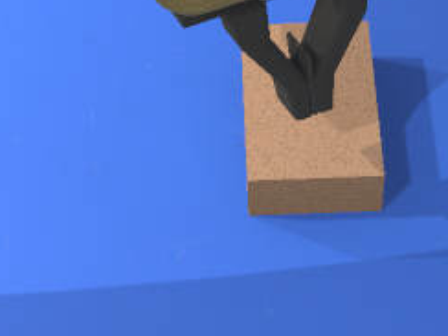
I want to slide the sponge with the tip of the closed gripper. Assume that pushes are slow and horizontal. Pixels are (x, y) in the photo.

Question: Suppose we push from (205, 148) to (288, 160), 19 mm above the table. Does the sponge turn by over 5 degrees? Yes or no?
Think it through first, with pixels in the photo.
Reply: In the photo, it goes mostly right.
The center of mass is at (309, 115). Projected to the push's height, it's at (309, 108).
The push's line passes below the center of mass.
Pushing right, below the center of mass, turns it counterclockwise.
Answer: Yes
